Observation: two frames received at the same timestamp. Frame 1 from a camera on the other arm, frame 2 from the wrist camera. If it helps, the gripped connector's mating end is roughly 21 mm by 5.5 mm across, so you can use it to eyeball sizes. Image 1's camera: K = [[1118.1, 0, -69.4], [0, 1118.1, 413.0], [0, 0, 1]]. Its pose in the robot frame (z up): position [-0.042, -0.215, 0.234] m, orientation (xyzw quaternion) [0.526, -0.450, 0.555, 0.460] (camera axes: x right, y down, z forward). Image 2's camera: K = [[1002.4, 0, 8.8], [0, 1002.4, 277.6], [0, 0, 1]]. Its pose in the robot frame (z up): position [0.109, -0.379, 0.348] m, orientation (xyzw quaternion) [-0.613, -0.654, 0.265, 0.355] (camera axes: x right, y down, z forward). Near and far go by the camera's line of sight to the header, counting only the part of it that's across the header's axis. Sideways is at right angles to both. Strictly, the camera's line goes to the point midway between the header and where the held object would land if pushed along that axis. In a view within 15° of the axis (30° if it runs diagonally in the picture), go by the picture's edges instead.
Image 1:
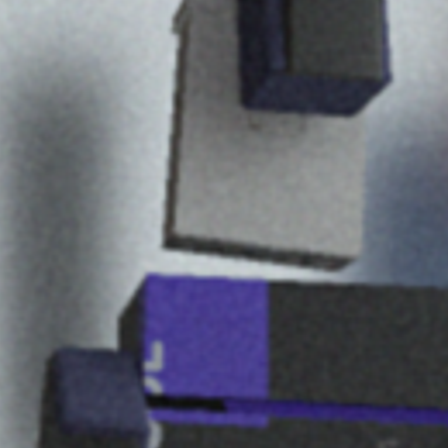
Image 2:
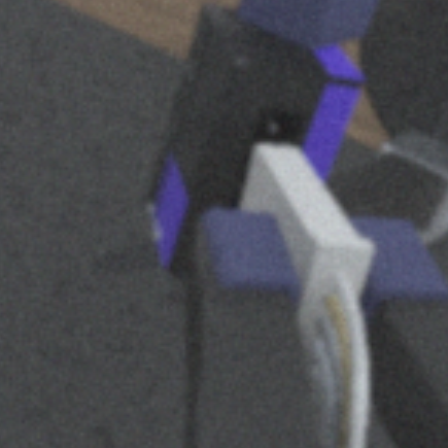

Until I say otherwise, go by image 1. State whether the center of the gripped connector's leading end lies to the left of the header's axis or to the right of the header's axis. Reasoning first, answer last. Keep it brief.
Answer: Leading end at (258, 255), header at (282, 304)
Gap along the axis ≈ 5.8 mm
Pushed straight in, it lands at (258, 304)
Its miss has a component of 24.2 px to the left
Scale that way ≈ 9.39 px/mm
Offset = 24.2 / 9.39 = 2.6 mm
So: left
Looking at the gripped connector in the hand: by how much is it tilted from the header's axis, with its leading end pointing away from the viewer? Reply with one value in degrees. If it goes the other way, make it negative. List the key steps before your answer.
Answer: Leading end at (258, 255)
10 mm back along its center line: (264, 171)
If it were straight, that would be at (258, 171)
The difference has a component of 0.6 px away from the viewer
At about 3.37 px/mm, that's 0.6 / 3.37 = 0.2 mm
Its back end leans asin(0.2 / 10) = 1° that way, so its leading end points toward the viewer
So: -1
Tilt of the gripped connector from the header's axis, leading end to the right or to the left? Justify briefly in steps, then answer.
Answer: Leading end at (258, 255)
10 mm back along its center line: (264, 171)
If it were straight, that would be at (258, 171)
The difference has a component of 5.2 px to the right
At about 9.16 px/mm, that's 5.2 / 9.16 = 0.6 mm
Its back end leans asin(0.6 / 10) = 3° that way, so its leading end points to the left
So: left
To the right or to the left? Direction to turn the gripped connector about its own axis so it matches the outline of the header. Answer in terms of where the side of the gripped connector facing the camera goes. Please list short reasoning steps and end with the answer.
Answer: Across its leading end, its midline runs from (167, 243) to (349, 267)
Matched to the header, that would run from (165, 245) to (352, 265)
So it's rolled about 4° to the right
So: left
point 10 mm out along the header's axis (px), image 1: (282, 218)
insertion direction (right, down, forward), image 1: [-0.05, 0.98, -0.17]
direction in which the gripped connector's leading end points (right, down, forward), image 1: [-0.11, 0.98, -0.17]
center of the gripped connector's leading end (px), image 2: (258, 216)
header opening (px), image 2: (258, 181)
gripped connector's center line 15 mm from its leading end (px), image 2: (286, 271)
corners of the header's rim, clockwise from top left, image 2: (262, 107), (305, 114), (256, 248), (216, 242)
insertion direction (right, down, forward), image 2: [-0.01, -0.55, 0.83]
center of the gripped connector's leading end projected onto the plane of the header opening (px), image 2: (249, 196)
